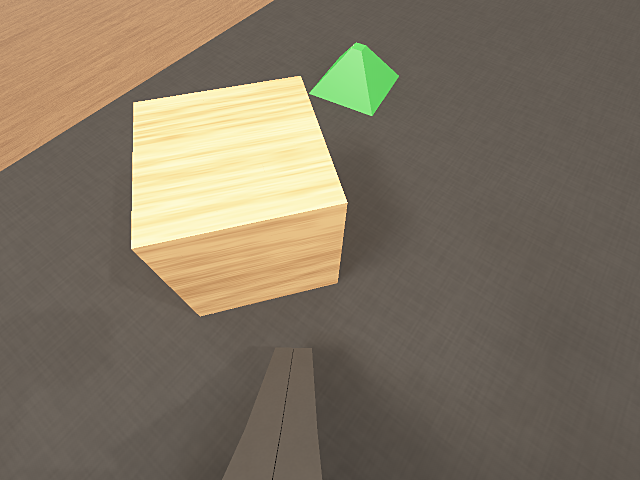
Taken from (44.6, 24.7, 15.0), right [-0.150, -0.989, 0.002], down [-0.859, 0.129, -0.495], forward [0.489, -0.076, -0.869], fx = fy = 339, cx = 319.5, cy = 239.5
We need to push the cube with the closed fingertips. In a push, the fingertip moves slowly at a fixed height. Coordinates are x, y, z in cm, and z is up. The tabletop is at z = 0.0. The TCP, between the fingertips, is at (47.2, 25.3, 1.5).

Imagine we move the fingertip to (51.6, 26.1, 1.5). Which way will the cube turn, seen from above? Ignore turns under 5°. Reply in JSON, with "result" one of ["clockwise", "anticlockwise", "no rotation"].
{"result": "no rotation"}

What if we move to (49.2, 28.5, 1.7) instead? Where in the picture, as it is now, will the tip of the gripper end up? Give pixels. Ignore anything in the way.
(209, 318)
